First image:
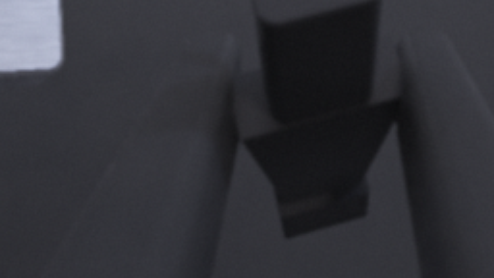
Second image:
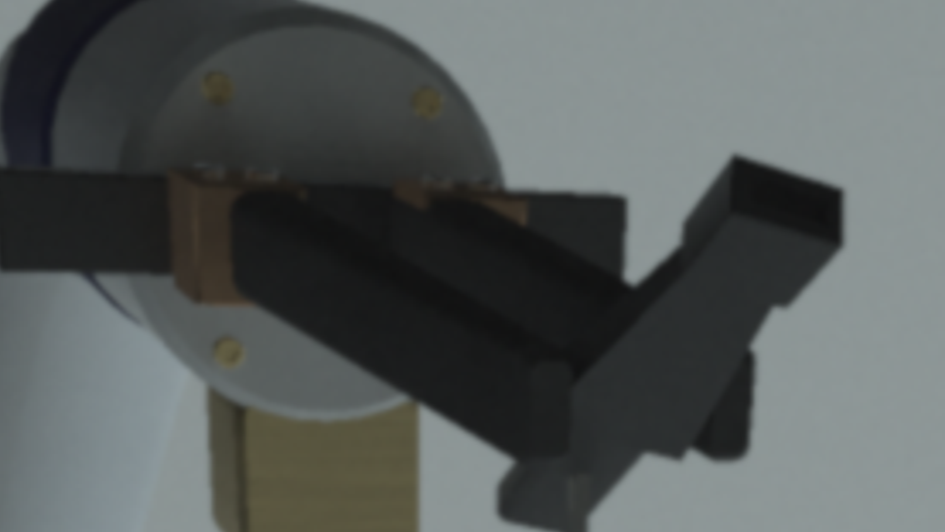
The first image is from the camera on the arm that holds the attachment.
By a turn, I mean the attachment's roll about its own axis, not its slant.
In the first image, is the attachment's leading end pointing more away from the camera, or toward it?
Away
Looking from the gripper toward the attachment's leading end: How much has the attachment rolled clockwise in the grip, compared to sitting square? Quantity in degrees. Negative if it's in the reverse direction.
-15
